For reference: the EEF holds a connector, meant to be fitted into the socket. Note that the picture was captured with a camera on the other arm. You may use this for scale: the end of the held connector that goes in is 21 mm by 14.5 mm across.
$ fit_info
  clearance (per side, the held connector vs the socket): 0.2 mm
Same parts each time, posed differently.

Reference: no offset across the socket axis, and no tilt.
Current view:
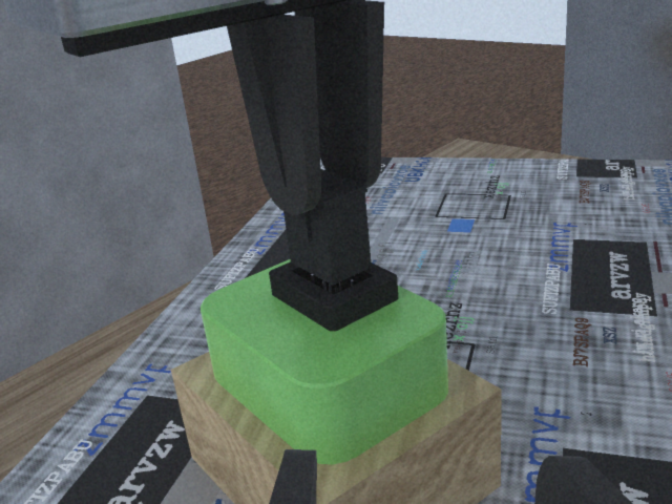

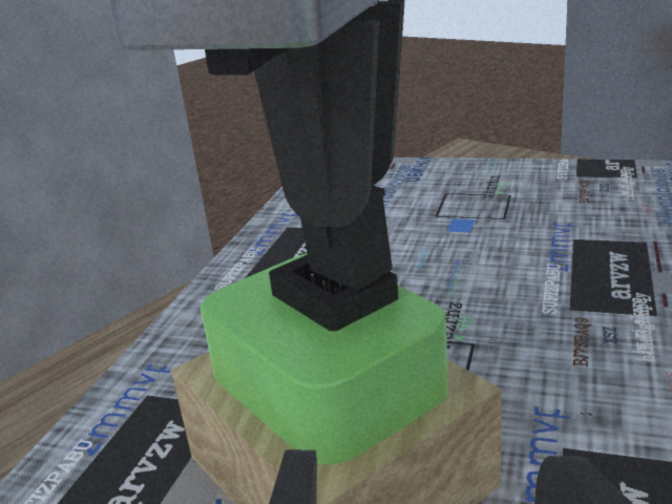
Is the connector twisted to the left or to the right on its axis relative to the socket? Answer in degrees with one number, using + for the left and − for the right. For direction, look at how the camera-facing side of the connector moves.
-3
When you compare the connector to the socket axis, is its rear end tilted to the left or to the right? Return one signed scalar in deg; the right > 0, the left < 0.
-3
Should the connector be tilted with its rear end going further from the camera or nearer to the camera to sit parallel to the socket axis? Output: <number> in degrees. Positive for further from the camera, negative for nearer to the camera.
0
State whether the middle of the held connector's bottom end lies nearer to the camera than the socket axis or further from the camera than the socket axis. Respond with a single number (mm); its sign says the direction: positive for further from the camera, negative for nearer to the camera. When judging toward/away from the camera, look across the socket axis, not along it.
-1.1
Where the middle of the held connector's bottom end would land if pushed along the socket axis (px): (351, 272)

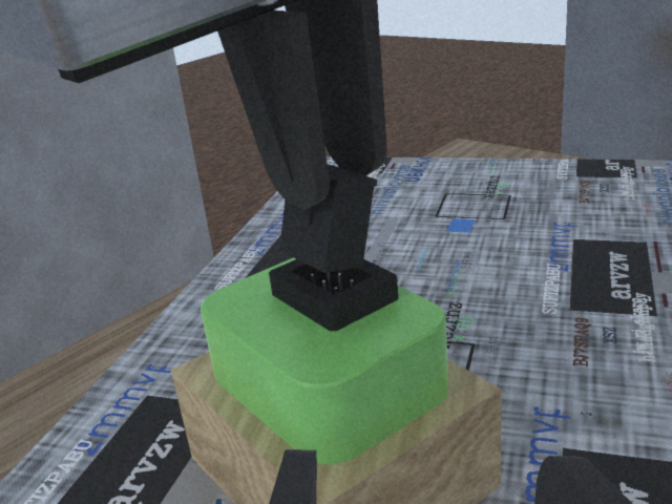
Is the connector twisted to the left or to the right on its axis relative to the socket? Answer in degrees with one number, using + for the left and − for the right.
-3
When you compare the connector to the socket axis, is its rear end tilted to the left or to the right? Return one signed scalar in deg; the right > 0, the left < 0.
13
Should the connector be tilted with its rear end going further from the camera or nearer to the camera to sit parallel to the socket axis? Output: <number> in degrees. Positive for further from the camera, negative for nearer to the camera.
-10
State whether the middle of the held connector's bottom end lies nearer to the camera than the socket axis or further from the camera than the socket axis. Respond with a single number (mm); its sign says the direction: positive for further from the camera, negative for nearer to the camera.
-3.0
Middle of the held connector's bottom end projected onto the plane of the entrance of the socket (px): (322, 279)

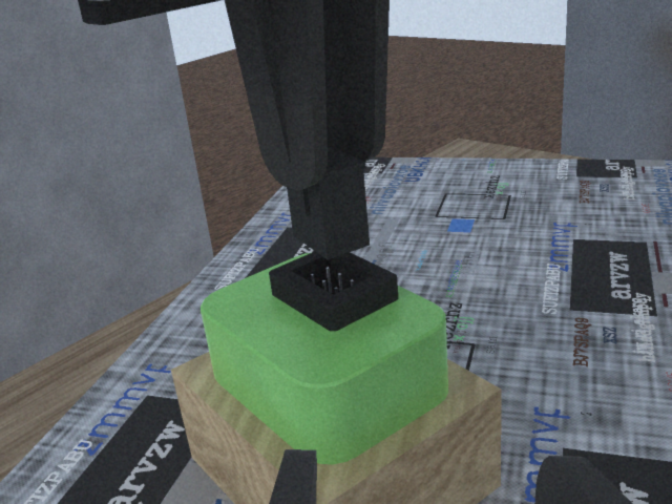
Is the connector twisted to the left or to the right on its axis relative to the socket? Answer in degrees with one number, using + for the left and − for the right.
7
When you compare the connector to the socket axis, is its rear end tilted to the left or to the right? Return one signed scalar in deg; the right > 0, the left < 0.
0
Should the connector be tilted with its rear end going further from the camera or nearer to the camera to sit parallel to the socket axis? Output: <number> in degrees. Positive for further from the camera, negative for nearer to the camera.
0
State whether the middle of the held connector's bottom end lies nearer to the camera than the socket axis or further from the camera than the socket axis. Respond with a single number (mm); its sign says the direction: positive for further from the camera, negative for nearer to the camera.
4.7
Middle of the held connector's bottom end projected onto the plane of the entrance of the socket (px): (333, 265)

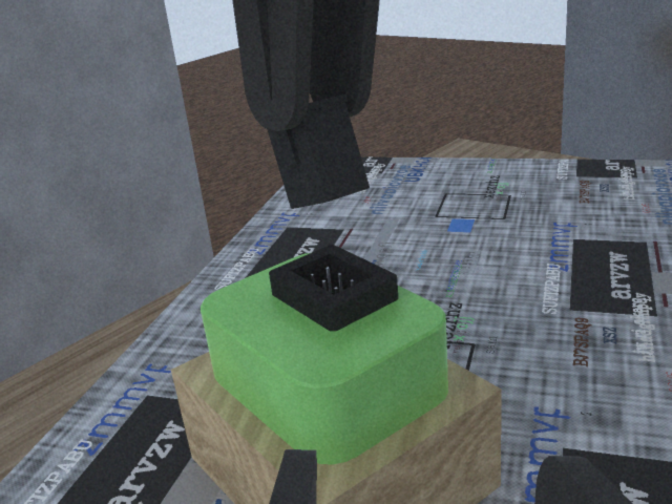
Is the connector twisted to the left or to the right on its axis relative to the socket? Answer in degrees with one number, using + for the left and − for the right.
3
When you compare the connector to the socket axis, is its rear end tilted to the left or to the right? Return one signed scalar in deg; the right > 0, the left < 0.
-10
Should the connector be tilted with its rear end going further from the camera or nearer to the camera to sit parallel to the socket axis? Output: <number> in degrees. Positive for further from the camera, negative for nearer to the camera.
-19
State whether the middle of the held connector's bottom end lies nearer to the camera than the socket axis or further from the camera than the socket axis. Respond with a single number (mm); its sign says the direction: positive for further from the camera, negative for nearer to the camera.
-2.6
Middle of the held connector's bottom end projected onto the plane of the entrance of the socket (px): (337, 276)

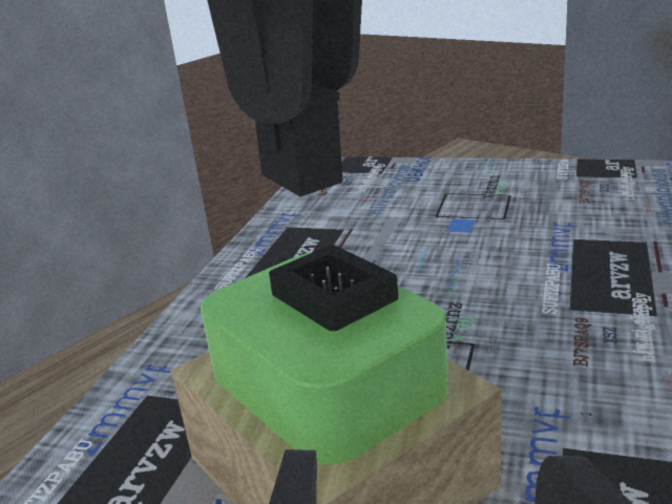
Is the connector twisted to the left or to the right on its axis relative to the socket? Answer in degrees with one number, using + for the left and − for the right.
3
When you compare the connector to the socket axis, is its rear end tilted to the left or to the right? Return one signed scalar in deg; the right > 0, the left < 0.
2
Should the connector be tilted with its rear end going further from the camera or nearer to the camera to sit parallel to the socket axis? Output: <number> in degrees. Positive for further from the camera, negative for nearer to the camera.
3
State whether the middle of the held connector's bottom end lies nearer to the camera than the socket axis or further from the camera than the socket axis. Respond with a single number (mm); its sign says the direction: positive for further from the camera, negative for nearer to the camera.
4.8
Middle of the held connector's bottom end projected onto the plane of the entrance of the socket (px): (312, 268)

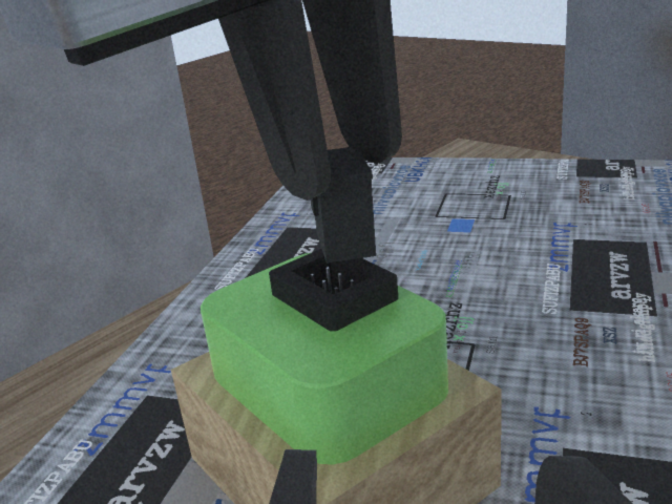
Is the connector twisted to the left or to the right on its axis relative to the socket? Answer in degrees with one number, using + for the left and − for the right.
29
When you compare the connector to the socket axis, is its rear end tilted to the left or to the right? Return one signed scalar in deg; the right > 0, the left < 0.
1
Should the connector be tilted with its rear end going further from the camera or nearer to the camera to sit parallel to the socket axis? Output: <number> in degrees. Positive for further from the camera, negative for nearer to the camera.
1
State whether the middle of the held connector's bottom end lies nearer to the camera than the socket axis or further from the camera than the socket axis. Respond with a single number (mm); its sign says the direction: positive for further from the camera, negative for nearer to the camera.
2.5
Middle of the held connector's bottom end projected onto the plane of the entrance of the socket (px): (347, 267)

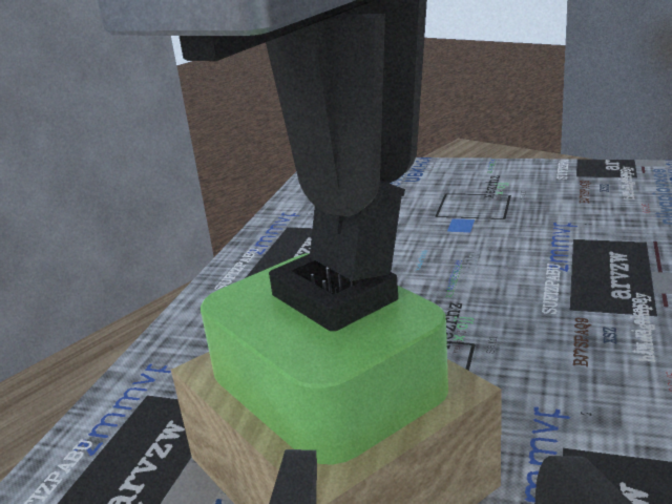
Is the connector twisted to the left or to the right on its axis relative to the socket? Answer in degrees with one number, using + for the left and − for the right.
0
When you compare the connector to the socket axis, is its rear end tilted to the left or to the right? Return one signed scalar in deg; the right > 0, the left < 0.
12
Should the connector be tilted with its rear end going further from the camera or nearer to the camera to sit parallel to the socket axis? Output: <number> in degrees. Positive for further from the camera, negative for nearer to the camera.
-7
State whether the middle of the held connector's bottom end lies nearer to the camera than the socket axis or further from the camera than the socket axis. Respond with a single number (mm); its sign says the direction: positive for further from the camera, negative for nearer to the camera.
-0.6
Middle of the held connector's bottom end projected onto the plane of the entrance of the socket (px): (349, 272)
